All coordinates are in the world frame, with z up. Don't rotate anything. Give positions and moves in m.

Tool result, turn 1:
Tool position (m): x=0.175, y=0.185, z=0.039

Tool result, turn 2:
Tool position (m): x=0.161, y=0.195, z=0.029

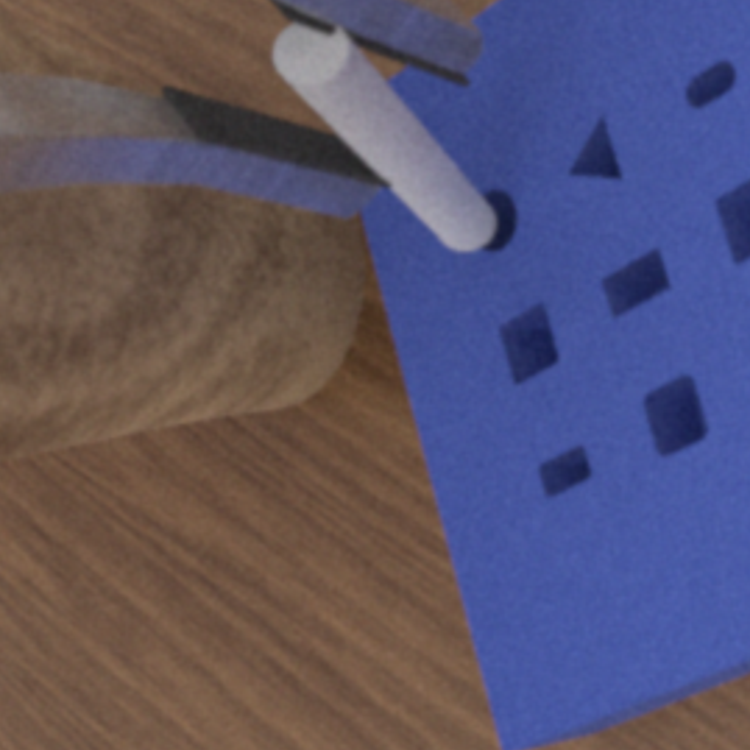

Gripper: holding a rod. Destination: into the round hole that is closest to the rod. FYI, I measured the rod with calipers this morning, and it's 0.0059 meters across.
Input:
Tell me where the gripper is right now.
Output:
x=0.161, y=0.195, z=0.029

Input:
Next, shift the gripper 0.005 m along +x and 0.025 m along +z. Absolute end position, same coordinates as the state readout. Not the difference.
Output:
x=0.166, y=0.195, z=0.054

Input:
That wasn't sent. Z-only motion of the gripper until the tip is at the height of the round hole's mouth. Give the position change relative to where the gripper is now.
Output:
x=0.000, y=0.000, z=-0.002

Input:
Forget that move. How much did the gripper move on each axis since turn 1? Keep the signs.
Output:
x=-0.014, y=0.010, z=-0.010
